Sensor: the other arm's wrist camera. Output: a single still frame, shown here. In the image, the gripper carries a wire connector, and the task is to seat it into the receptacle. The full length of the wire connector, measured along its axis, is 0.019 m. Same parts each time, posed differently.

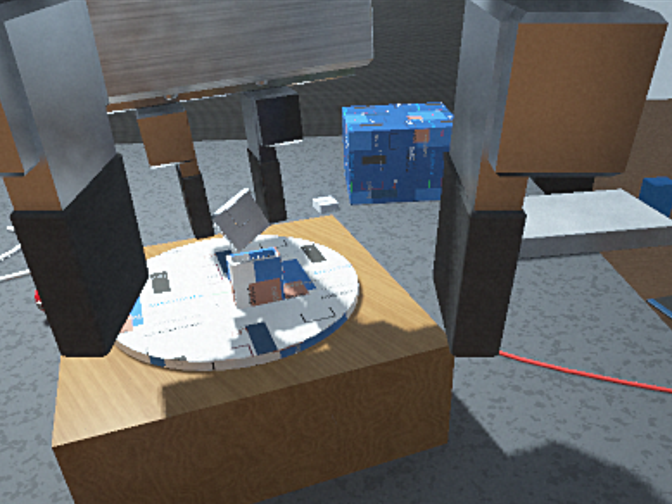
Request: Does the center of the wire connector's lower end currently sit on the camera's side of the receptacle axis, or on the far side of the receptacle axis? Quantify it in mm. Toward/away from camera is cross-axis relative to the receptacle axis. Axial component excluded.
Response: Camera's side, 1.9 mm
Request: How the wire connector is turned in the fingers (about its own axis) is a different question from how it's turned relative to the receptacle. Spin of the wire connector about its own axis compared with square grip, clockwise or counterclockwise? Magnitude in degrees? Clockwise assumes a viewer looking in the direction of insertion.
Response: Counterclockwise, 9°
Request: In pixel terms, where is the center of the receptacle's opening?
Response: (253,256)
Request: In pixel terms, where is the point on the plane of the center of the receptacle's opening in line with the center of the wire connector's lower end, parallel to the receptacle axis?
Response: (256,257)
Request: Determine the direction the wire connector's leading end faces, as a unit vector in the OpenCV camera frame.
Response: [0.53, 0.72, 0.44]

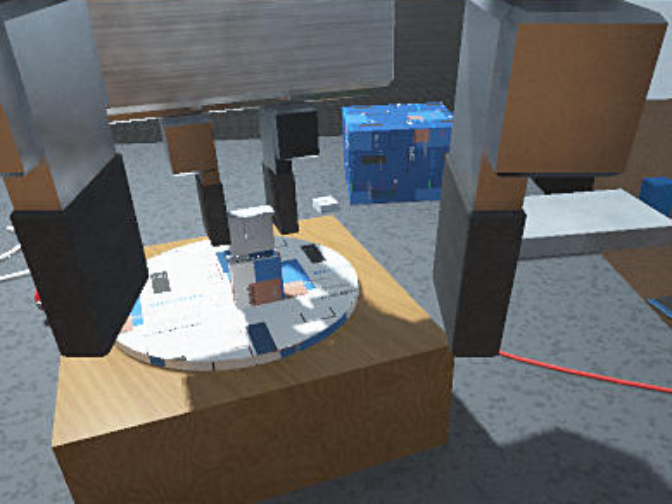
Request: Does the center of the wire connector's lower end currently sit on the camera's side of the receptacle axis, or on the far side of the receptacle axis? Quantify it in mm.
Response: 0.0 mm
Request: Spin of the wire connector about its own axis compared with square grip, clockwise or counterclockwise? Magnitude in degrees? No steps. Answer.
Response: 0°
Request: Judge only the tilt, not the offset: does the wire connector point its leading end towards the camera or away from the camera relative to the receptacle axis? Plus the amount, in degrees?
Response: 0°
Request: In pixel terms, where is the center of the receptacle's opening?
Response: (253,256)
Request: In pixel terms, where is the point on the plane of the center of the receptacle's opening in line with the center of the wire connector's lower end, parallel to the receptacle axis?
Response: (253,256)
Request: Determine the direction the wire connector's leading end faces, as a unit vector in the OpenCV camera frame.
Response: [0.03, 0.86, 0.51]

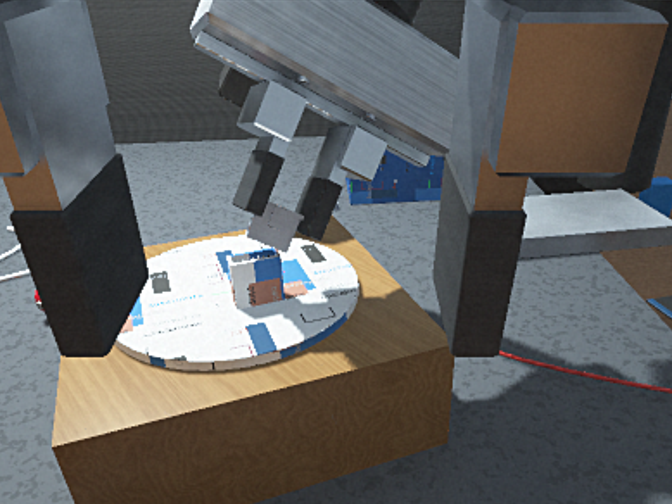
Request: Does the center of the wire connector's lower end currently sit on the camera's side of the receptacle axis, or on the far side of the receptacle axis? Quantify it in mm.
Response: Camera's side, 1.5 mm
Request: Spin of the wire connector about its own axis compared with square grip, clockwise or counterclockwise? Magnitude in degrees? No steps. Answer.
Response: Clockwise, 10°
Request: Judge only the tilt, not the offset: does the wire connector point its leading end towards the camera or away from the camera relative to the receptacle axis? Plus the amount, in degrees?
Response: Towards, 21°
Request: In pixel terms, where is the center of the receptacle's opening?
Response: (253,256)
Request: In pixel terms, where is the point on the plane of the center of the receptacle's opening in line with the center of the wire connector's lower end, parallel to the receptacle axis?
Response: (267,255)
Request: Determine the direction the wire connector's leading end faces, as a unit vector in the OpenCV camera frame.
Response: [-0.39, 0.92, 0.10]

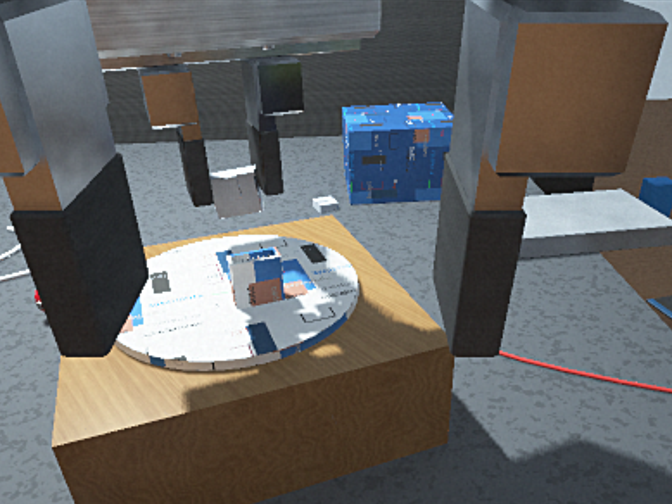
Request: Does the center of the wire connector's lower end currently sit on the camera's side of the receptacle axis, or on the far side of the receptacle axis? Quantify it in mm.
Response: Far side, 2.6 mm
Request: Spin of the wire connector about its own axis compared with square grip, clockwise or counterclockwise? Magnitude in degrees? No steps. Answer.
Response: Clockwise, 18°
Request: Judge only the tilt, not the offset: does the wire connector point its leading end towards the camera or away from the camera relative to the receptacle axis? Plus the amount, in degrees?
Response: Away, 1°
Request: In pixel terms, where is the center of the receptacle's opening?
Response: (253,256)
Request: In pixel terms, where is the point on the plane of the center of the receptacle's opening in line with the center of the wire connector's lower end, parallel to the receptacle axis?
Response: (247,254)
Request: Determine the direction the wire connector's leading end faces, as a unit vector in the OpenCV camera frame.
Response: [0.17, 0.82, 0.55]

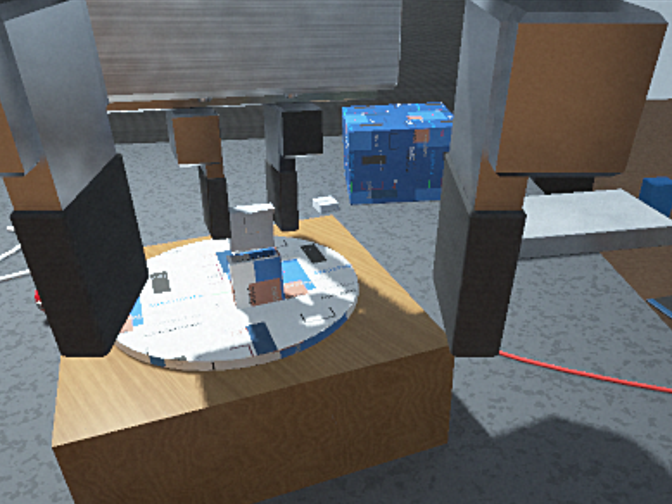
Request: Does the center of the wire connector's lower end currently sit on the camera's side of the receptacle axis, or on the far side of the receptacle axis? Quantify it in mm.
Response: Far side, 2.6 mm
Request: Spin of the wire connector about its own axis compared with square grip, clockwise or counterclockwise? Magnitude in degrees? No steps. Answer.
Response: 0°
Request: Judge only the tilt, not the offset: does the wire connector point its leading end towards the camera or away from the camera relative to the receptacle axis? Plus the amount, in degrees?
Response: Towards, 2°
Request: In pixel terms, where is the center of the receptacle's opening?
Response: (253,256)
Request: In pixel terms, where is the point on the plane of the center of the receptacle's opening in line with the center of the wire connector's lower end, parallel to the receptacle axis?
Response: (252,253)
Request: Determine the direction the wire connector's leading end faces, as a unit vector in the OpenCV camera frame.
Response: [-0.01, 0.88, 0.48]

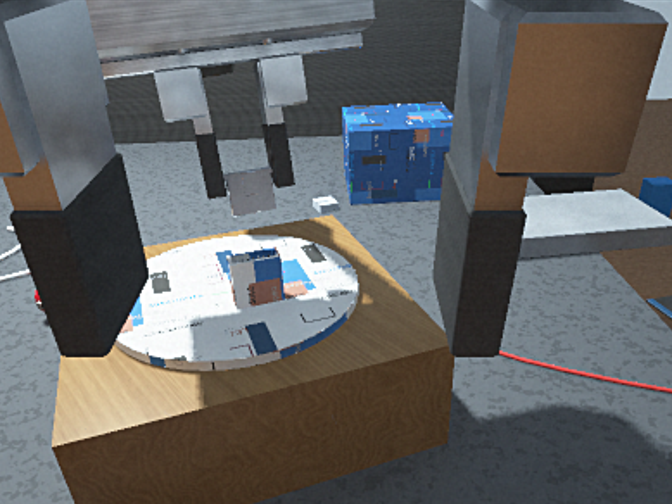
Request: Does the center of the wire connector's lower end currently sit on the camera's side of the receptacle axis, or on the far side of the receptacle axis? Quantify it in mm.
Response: Far side, 10.3 mm
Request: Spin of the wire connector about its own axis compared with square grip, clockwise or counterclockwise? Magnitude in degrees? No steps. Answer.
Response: Counterclockwise, 2°
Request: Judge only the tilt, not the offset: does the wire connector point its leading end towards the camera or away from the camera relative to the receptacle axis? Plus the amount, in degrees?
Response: Towards, 11°
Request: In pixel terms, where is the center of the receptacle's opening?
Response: (253,256)
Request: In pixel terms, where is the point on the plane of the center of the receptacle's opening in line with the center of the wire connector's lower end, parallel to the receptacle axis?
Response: (258,246)
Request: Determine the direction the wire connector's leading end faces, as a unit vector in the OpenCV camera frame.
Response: [0.13, 0.93, 0.35]

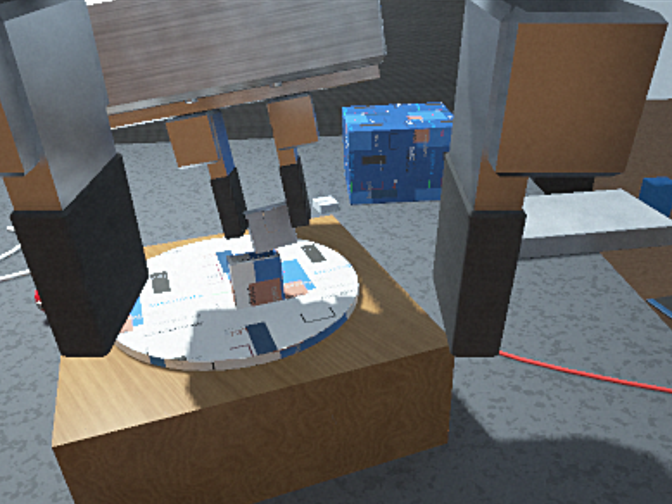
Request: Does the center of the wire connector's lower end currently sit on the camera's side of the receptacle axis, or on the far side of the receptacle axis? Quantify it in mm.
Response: Far side, 0.4 mm
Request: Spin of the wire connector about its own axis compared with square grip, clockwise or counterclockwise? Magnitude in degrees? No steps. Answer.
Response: Counterclockwise, 18°
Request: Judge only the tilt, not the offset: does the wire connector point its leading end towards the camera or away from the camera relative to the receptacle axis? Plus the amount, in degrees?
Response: Towards, 9°
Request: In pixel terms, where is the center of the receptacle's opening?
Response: (253,256)
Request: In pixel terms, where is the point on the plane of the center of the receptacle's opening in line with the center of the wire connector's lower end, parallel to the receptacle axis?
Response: (276,253)
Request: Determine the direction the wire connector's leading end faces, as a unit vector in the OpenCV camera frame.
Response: [0.17, 0.91, 0.39]

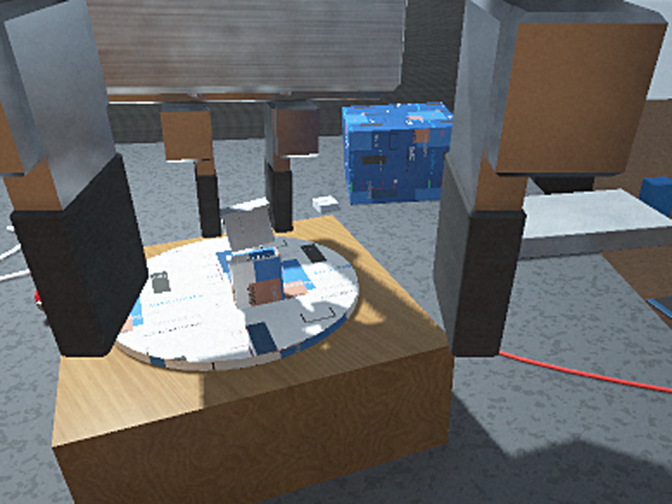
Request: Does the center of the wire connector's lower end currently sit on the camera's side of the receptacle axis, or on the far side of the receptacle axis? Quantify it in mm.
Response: Camera's side, 1.8 mm
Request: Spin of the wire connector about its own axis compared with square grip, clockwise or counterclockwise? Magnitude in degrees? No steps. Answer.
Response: Counterclockwise, 4°
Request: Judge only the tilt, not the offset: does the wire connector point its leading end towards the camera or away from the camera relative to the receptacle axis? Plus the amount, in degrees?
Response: Away, 1°
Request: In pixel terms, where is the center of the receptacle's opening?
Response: (253,256)
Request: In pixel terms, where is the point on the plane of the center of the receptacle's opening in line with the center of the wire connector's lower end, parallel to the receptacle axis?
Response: (254,257)
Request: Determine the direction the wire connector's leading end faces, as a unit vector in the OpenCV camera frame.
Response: [0.13, 0.83, 0.54]
